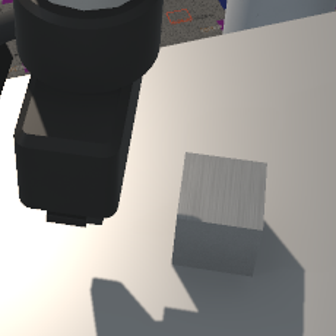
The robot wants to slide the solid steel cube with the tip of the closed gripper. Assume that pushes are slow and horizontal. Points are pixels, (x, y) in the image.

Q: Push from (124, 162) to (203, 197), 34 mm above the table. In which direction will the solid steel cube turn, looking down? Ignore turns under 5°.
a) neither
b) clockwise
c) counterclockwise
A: a

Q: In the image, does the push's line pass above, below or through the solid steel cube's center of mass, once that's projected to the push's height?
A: Through it
